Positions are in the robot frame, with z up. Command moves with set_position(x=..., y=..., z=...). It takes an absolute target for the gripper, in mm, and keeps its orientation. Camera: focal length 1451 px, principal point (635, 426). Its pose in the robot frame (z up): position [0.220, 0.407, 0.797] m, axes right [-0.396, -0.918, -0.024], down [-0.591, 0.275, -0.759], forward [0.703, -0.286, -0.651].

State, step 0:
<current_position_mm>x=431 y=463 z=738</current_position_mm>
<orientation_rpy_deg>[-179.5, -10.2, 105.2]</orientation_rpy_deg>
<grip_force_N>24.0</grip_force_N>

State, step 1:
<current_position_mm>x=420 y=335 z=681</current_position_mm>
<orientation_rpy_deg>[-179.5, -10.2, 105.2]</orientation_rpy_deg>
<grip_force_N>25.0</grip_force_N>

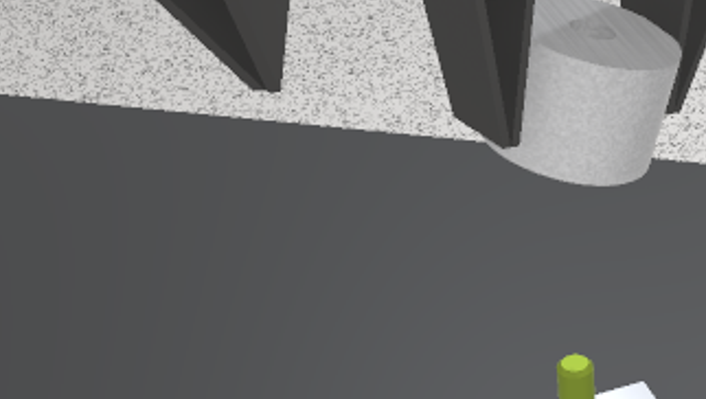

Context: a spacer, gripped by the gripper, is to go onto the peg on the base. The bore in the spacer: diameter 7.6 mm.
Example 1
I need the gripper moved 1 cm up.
set_position(x=420, y=335, z=691)
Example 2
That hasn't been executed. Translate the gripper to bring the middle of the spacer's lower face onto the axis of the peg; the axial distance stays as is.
set_position(x=418, y=336, z=681)
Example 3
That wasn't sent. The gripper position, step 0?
x=431 y=463 z=738
